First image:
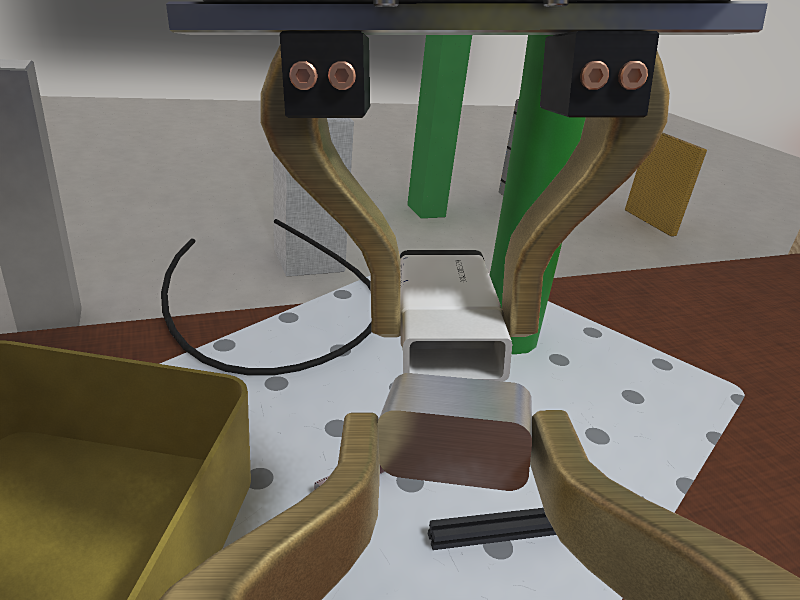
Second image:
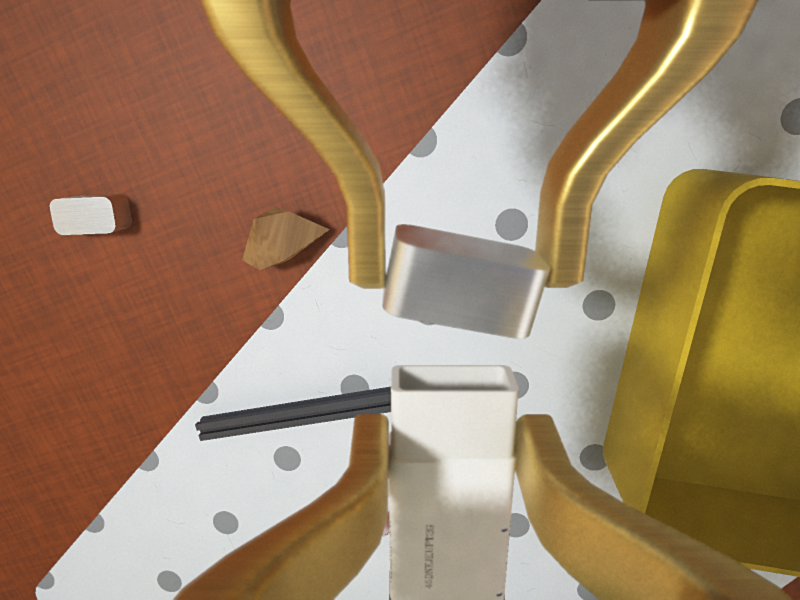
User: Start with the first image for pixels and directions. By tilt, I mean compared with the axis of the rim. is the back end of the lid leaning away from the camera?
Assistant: no

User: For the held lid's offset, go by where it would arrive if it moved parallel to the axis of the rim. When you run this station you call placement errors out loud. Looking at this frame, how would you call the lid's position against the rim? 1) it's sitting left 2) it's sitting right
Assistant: 1

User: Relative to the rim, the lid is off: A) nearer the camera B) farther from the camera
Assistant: B

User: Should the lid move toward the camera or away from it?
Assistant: toward

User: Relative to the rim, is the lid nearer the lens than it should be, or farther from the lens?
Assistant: Farther

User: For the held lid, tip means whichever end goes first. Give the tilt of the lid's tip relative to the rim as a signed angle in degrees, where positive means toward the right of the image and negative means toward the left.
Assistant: +11°
